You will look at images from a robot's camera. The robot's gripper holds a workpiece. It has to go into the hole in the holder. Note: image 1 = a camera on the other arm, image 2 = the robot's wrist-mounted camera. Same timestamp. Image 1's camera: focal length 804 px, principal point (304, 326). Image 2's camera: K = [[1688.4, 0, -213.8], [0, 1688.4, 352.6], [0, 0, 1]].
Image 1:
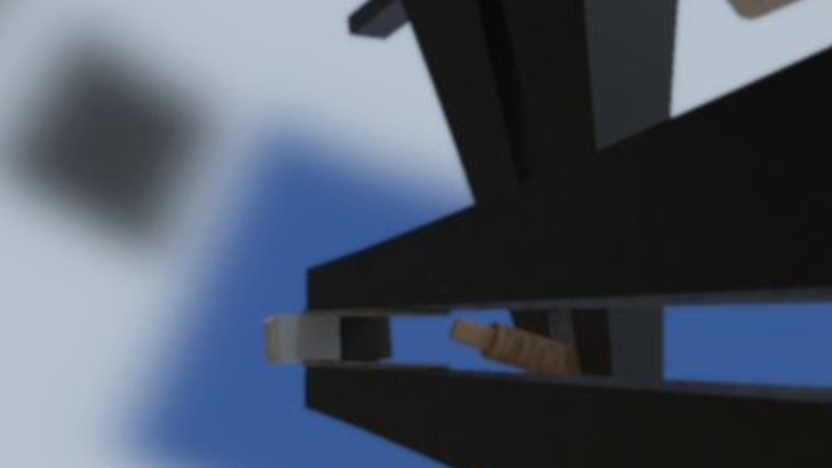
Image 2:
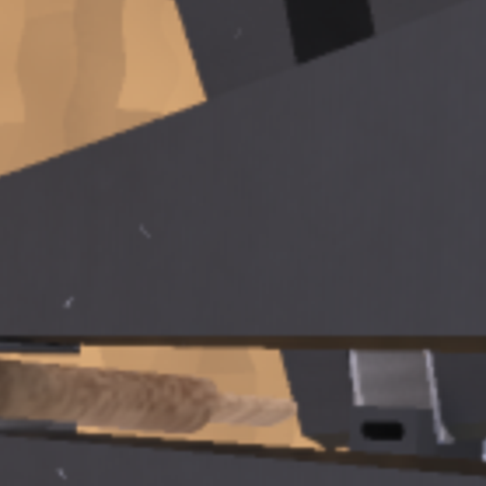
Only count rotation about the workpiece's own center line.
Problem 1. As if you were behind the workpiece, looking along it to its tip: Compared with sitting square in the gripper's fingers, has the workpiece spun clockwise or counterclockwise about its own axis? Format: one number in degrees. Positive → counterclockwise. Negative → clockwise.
20
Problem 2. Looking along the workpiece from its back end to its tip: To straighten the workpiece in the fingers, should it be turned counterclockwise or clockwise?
Clockwise
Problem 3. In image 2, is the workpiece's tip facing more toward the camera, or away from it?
Away
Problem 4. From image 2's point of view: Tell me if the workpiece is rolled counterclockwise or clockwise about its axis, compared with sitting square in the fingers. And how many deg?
Counterclockwise, 20°
